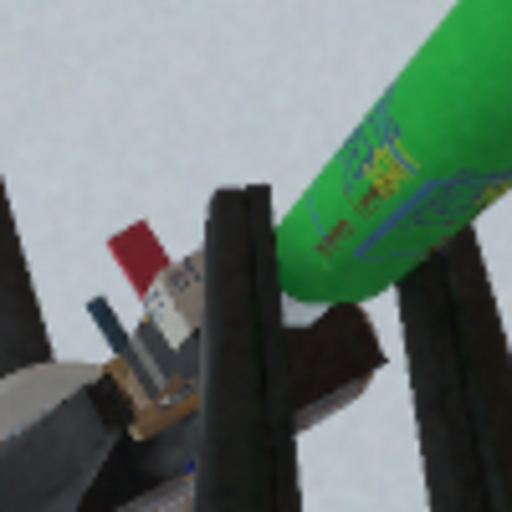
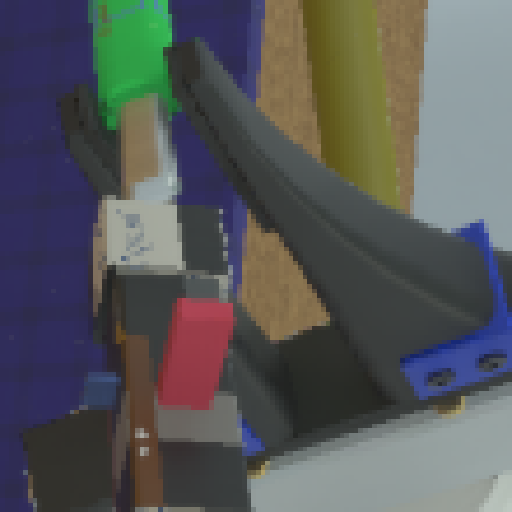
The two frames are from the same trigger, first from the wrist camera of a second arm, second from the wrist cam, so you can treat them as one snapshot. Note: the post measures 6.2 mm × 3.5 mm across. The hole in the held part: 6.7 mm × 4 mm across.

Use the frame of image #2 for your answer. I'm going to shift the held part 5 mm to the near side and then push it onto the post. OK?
Not yet. That move goes the wrong way. Turn the held part 27° counterclockwise, as seen from its back end. Shift the held part 5 mm to the far side. Then push it straight on.
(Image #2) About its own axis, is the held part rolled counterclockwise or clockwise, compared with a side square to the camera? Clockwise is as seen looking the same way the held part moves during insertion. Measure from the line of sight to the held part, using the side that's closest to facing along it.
Clockwise
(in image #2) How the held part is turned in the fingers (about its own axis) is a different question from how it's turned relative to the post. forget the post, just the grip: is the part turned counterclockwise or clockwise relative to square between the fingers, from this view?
clockwise
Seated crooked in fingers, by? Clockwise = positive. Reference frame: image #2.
+3°
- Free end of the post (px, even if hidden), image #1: (281, 306)
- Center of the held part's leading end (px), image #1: (238, 284)
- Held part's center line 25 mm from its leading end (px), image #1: (199, 332)
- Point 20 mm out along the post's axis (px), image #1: (239, 348)
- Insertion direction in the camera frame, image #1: [0.04, -0.22, -0.97]
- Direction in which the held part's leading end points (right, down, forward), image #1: [0.03, -0.21, -0.98]
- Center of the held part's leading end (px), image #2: (152, 241)
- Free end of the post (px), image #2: (152, 197)
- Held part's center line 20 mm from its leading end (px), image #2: (166, 367)
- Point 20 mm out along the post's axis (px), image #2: (165, 310)
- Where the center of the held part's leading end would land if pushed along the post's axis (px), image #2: (142, 158)
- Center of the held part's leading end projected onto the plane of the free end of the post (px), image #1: (269, 247)
